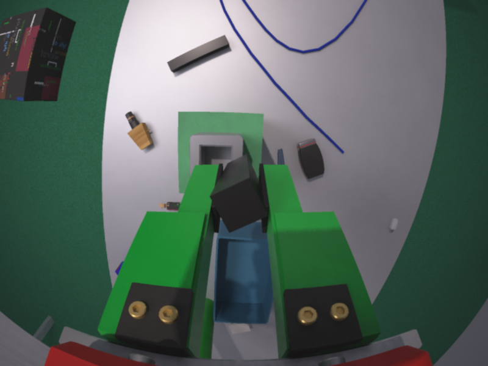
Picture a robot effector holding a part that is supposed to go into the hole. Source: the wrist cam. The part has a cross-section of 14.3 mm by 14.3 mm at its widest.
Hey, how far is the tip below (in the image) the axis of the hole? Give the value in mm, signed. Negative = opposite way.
4
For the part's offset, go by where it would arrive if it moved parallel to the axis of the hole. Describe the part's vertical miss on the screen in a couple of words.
Too far down
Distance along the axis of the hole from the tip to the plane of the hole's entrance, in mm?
Unclear when looking along the axis: probably 0 to 13 mm. A look from the side would help.
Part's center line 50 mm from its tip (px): (240, 183)
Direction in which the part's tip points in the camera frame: [0.00, -0.21, 0.98]
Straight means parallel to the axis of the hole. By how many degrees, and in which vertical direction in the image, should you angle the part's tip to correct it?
4° up
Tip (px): (241, 167)
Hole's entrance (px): (215, 161)
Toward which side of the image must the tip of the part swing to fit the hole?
Left
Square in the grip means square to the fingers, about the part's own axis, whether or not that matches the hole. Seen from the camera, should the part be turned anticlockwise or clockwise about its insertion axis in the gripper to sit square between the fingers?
Clockwise
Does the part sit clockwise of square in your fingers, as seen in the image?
No
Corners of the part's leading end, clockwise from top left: (227, 163), (246, 154), (255, 172), (236, 181)
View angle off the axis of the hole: 12°
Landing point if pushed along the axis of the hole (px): (241, 167)
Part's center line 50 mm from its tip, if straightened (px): (244, 190)
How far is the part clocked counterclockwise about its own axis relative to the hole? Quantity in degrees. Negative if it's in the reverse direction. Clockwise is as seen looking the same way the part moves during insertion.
28
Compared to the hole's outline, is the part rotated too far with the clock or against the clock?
against
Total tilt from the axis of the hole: 4°
